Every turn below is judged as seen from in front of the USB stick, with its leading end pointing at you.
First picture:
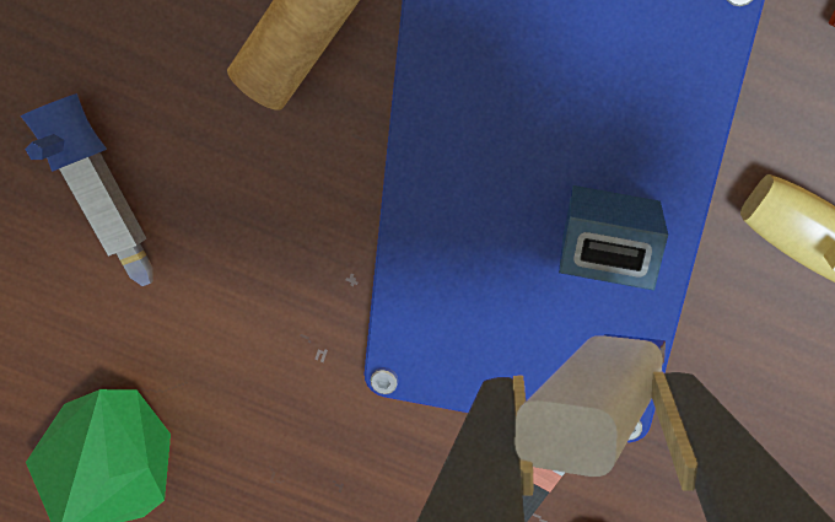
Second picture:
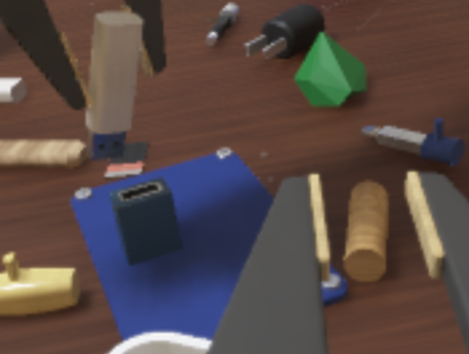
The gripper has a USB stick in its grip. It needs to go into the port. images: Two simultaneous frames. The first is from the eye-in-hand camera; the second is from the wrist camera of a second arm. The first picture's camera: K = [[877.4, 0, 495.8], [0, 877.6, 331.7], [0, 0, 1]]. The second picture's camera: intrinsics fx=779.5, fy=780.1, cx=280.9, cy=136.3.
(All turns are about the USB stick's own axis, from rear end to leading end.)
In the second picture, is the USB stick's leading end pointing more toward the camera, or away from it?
Away
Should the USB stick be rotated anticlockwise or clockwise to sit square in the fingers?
Clockwise
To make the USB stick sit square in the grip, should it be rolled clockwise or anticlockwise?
Clockwise
